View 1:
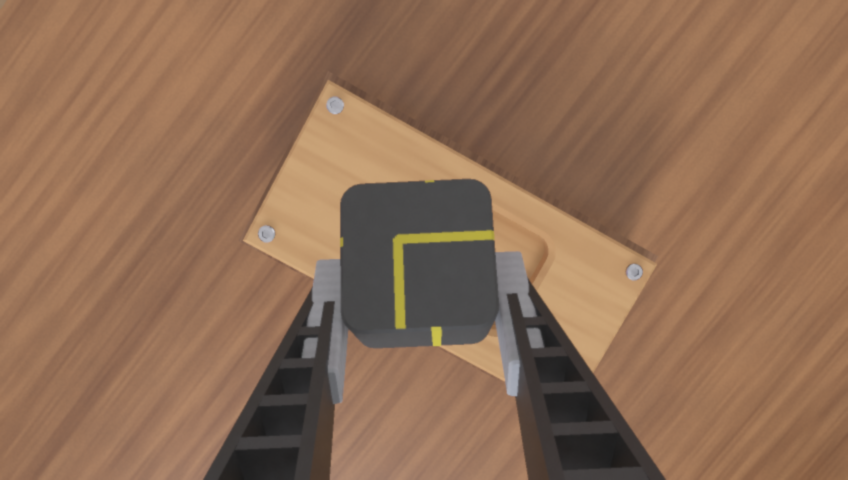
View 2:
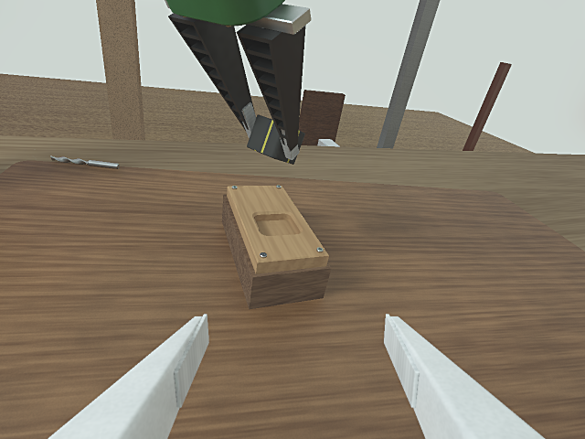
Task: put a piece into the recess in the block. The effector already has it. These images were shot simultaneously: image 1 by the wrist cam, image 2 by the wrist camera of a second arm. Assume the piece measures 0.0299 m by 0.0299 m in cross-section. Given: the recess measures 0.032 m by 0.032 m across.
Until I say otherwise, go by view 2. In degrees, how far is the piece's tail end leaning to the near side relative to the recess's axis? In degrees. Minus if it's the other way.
-18

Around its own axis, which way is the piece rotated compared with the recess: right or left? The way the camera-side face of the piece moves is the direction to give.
Right

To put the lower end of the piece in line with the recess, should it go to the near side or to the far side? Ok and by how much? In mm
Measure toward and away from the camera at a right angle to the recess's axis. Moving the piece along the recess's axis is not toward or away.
15.4 mm to the near side

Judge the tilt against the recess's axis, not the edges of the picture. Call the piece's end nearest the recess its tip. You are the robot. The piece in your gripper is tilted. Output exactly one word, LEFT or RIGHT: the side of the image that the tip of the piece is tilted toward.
LEFT

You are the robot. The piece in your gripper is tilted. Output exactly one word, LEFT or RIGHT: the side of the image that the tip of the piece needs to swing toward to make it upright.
RIGHT

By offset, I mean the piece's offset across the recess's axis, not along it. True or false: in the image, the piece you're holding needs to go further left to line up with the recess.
False

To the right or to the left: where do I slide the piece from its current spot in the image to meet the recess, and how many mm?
To the right, 12.2 mm
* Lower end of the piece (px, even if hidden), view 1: [421, 280]
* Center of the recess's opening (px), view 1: [483, 266]
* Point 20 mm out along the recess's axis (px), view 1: [491, 276]
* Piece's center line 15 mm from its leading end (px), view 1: [419, 265]
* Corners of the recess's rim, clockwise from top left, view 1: [463, 193], [556, 245], [503, 337], [410, 287]
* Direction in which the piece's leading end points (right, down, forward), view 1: [0.02, 0.27, 0.96]
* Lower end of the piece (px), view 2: [270, 156]
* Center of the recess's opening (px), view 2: [277, 222]
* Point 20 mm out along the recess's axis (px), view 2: [280, 200]
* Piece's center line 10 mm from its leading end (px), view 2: [275, 143]
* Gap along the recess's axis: 48.9 mm
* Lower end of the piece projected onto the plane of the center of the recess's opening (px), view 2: [263, 211]
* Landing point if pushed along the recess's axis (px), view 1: [418, 254]

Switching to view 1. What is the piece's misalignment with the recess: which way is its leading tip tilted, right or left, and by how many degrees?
Right, 2 degrees

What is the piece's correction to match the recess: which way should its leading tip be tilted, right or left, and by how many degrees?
Left, 2 degrees

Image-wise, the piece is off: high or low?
High

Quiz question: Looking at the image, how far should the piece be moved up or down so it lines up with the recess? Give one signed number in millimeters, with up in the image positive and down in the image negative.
-3.7 mm
